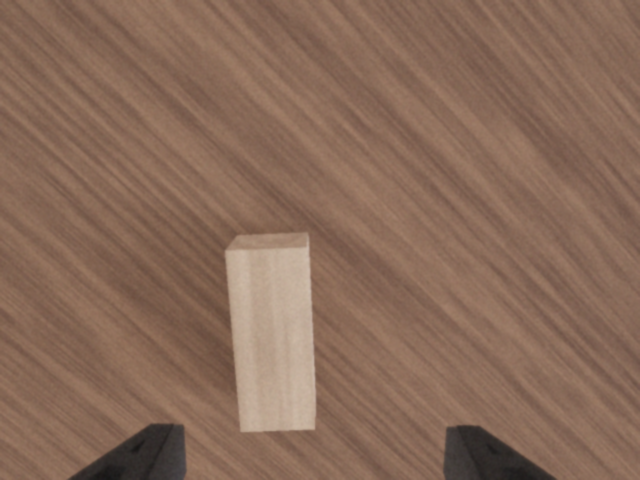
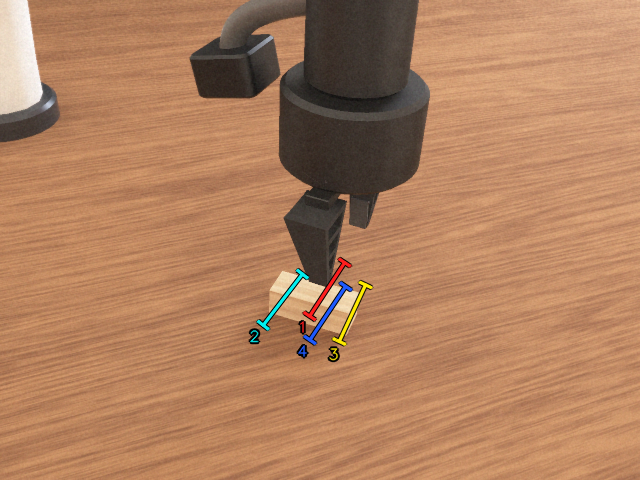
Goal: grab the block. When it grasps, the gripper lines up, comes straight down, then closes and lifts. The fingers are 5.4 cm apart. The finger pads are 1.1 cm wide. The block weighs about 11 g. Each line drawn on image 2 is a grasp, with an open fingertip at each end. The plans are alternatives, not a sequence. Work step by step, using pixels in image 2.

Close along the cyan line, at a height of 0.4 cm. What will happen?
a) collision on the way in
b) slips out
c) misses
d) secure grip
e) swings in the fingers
Open fingertips: (263, 325) and (302, 274)
Way in: clear.
The fingers overlap it by 1.4 cm from their tips.
Width at the pads: 2.0 cm
Once gripped, the pads press on it head-on.
Weight: about 11 g
Center of mass: (313, 302), 2.2 cm horizontally from the middle of where it's gripped
The pads can hold that.
Answer: d

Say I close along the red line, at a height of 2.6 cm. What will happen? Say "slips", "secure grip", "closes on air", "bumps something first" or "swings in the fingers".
Open fingertips: (309, 316) and (344, 262)
Way in: clear.
Between the pads: nothing. They close 0.7 cm short of it.
Answer: closes on air
